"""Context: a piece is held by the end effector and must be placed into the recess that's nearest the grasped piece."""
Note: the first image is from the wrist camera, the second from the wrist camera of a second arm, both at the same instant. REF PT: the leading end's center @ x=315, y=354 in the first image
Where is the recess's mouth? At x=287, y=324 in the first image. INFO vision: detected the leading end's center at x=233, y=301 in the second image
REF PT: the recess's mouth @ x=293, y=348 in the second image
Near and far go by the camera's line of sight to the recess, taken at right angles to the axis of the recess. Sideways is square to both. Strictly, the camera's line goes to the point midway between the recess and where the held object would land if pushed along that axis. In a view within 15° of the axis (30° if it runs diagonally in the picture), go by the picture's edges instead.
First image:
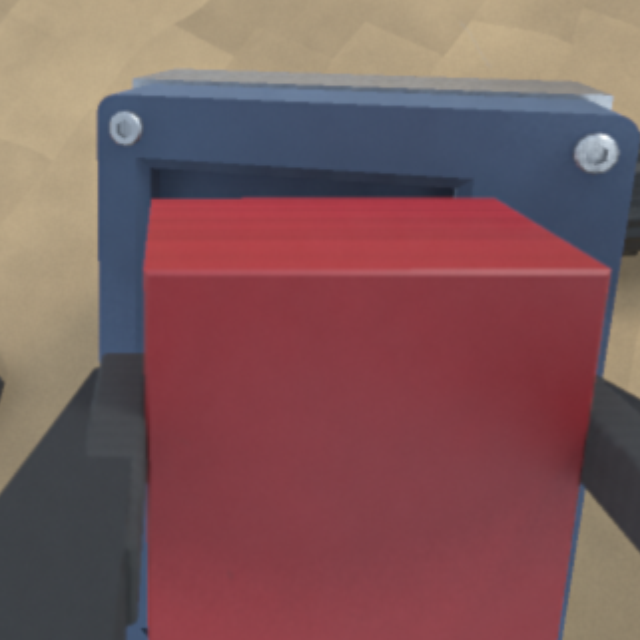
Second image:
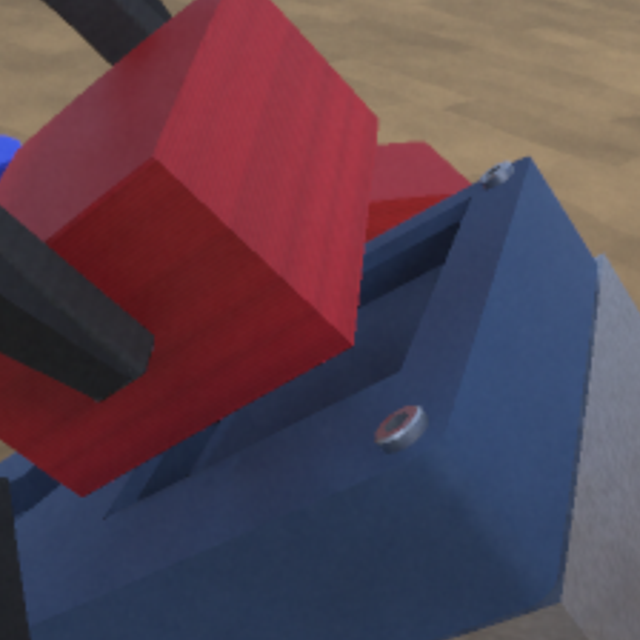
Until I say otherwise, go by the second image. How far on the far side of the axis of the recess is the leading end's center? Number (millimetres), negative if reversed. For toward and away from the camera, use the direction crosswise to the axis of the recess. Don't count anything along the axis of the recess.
-5.1
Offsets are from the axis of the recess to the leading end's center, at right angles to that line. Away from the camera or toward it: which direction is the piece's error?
Toward the camera.
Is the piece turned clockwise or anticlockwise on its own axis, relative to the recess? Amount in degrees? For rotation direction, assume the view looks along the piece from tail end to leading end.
anticlockwise, 1°
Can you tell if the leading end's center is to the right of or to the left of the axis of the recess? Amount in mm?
left, 2.7 mm
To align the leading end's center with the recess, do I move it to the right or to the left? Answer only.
right
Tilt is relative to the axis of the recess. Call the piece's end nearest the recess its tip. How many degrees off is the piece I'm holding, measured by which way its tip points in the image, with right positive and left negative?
9°
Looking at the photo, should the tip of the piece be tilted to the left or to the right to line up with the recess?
To the left.
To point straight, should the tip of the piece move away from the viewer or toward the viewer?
toward
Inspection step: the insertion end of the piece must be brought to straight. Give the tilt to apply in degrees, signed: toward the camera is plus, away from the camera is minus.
13°
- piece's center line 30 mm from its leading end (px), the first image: x=360, y=469
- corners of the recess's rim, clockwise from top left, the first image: x=147, y=169, x=458, y=191, x=428, y=481, x=145, y=435
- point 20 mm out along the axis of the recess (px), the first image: x=267, y=375
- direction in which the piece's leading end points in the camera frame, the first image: [0.01, -0.25, 0.97]
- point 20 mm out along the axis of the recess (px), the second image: x=211, y=241
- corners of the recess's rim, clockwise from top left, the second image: x=231, y=334, x=459, y=206, x=389, y=369, x=116, y=506
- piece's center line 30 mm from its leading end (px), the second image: x=77, y=160
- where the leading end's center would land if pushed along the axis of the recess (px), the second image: x=284, y=367
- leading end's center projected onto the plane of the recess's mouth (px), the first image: x=322, y=325
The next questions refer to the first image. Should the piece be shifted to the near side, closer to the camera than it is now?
No
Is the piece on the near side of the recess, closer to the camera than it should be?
Yes
